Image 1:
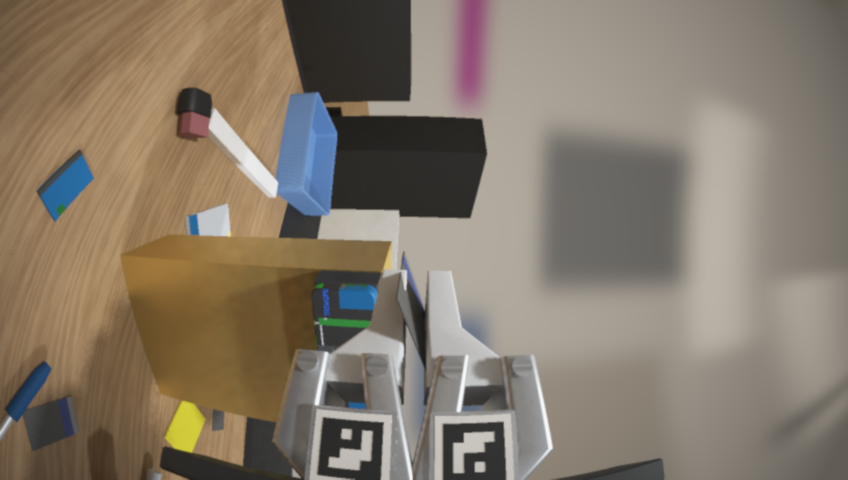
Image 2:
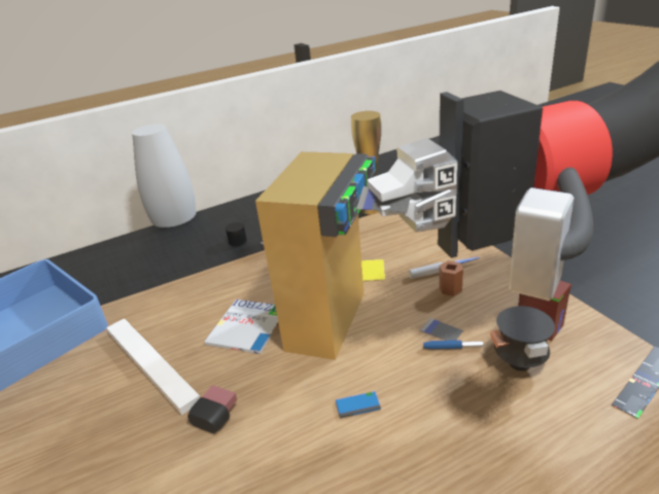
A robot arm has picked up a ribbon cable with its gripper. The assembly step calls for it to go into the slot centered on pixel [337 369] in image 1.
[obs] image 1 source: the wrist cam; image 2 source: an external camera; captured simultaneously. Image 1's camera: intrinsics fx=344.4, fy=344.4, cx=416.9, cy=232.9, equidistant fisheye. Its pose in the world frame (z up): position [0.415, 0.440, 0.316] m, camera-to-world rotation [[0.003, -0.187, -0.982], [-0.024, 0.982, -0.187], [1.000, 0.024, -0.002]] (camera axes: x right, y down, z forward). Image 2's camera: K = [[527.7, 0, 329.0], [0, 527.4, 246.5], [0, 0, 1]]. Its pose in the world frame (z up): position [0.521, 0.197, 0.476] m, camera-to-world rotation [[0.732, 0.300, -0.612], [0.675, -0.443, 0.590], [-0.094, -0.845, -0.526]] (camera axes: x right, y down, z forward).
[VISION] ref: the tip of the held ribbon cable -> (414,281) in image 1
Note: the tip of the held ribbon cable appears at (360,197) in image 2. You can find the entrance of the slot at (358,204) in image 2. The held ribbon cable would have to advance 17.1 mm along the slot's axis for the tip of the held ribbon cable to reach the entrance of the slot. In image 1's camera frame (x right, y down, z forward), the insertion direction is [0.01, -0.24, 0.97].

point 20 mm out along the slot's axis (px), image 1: (327,400)
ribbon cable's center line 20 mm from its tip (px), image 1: (413,310)
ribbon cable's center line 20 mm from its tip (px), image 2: (389,199)
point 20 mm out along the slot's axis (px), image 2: (382,205)
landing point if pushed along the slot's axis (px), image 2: (336,196)
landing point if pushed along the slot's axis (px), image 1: (415,263)
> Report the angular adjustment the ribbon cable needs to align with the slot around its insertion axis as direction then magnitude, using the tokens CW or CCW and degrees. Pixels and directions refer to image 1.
CW 20
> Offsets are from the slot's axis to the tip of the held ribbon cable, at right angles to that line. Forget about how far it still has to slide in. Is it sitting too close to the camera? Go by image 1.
Yes
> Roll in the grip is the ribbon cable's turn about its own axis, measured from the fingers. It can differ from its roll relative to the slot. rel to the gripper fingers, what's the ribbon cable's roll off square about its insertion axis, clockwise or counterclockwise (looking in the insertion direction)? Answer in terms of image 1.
counterclockwise
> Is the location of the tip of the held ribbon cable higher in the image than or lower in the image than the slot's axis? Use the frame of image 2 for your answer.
higher
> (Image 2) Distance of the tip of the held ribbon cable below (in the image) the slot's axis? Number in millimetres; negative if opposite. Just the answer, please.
-5
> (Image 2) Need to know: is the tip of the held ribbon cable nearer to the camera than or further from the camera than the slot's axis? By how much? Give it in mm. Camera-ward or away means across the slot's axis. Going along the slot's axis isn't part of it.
57 mm nearer
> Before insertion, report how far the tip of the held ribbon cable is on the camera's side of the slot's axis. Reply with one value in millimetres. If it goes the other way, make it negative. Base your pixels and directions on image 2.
57
